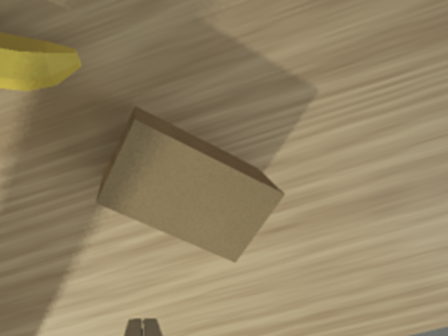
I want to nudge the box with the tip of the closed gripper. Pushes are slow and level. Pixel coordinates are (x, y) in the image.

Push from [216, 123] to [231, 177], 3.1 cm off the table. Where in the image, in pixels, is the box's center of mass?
[184, 183]

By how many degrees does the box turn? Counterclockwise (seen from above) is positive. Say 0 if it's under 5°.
-20
